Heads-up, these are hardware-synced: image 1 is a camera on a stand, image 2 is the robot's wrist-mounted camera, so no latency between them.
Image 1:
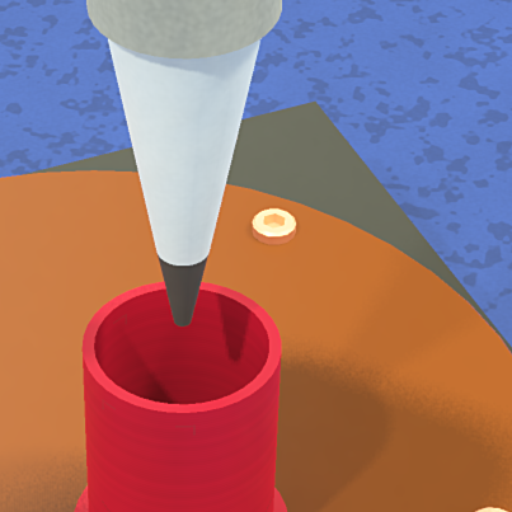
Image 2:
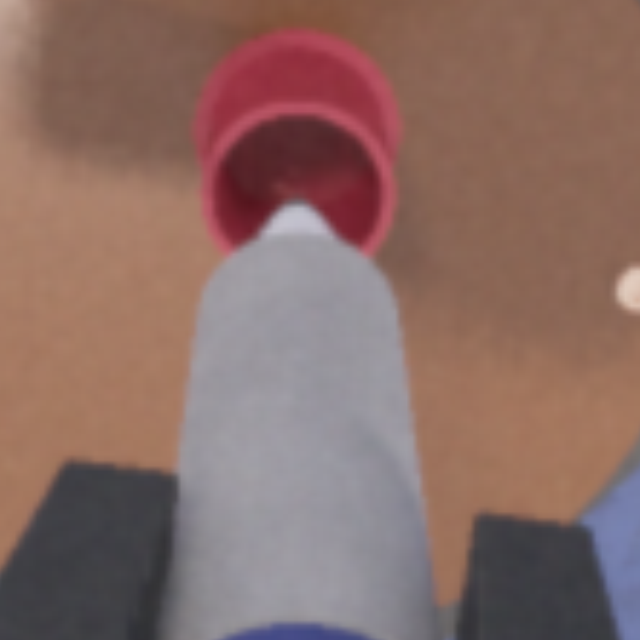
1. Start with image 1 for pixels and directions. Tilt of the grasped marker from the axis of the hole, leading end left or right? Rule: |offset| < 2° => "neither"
neither
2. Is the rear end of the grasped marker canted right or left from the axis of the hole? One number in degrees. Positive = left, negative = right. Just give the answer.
0
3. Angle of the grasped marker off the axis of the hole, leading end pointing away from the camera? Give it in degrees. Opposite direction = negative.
0
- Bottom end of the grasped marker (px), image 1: (182, 320)
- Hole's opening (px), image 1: (181, 344)
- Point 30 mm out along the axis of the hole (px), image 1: (183, 121)
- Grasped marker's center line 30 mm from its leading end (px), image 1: (183, 92)
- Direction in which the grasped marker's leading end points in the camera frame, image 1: [0.01, 0.70, 0.71]
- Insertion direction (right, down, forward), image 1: [0.01, 0.70, 0.71]
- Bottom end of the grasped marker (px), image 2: (297, 204)
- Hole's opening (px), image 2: (297, 196)
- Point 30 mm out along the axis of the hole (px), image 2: (298, 280)
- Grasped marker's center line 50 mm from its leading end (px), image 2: (297, 364)
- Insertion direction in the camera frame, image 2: [-0.01, -0.38, 0.93]
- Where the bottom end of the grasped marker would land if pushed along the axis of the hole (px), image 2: (297, 195)
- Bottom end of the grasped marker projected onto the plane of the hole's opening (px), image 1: (182, 344)
